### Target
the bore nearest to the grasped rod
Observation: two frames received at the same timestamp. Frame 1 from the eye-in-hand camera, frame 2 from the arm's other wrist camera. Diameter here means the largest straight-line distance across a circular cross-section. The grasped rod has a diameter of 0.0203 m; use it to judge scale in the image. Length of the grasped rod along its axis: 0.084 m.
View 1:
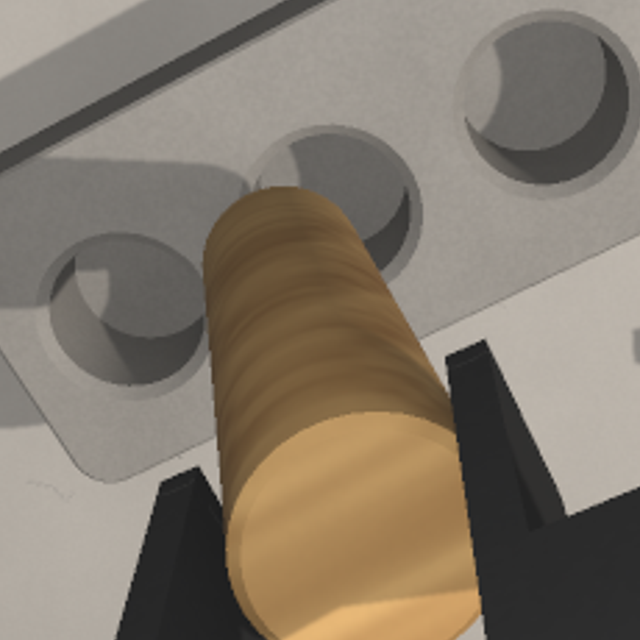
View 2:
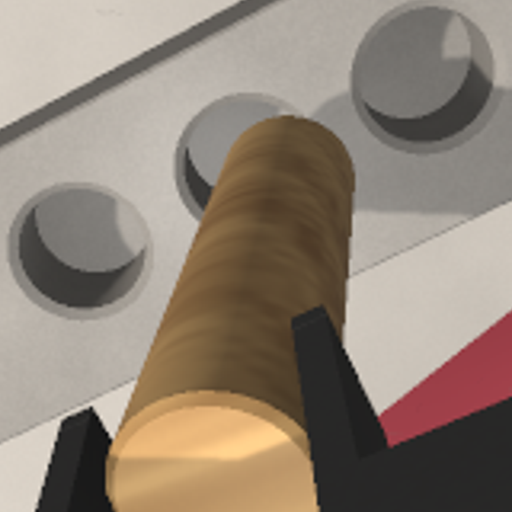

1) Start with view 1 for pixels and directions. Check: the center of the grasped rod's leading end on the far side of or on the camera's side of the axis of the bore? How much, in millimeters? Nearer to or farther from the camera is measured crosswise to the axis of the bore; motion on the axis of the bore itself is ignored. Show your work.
View 1: tip at [282, 263], bore at [330, 216]
View 2: tip at [289, 178], bore at [249, 168]
Let g be the gap along the axis, d the offset away from view 1's camera, and s the offset to the right in view 1
s ≈ -5.5 mm
In view 1 it looks 6.4 mm out along the axis: 0.28 g + 0.96 d + 0.05 s = 6.4
In view 2 it looks 2.0 mm out along the axis: 0.25 g - 0.94 d - 0.21 s = 2.0
Solving: g = 14.1 mm, d = 2.8 mm
Answer: far side, 2.8 mm

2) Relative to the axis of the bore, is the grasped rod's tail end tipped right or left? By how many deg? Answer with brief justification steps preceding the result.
Tip at [282, 263]
50 mm back along its center line: [322, 393]
If it were straight, that would be at [254, 433]
The difference has a component of 63.2 px right
At about 10.74 px/mm, that's 63.2 / 10.74 = 5.9 mm
Its tail end leans asin(5.9 / 50) = 7° that way, so its tip points left
Answer: right, 7°

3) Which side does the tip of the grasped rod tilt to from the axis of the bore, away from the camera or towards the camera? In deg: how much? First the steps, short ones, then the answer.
Tip at [282, 263]
50 mm back along its center line: [322, 393]
If it were straight, that would be at [254, 433]
The difference has a component of 44.7 px towards the camera
At about 9.75 px/mm, that's 44.7 / 9.75 = 4.6 mm
Its tail end leans asin(4.6 / 50) = 5° that way, so its tip points away from the camera
Answer: away, 5°

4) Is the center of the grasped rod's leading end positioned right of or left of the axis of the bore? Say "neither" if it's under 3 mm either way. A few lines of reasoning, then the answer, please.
Tip at [282, 263], bore at [330, 216]
Gap along the axis ≈ 14.0 mm
Pushed straight in, it lands at [287, 231]
Its miss has a component of 40.4 px left
Scale that way ≈ 7.37 px/mm
Offset = 40.4 / 7.37 = 5.5 mm
Answer: left
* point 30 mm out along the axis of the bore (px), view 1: [324, 290]
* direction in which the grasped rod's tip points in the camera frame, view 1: [-0.13, -0.31, 0.94]
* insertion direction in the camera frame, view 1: [0.00, -0.38, 0.92]
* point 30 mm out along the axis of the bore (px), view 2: [253, 222]
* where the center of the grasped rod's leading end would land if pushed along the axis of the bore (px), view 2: [284, 155]

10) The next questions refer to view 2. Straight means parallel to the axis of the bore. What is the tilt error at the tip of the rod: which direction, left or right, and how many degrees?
Right, 7°
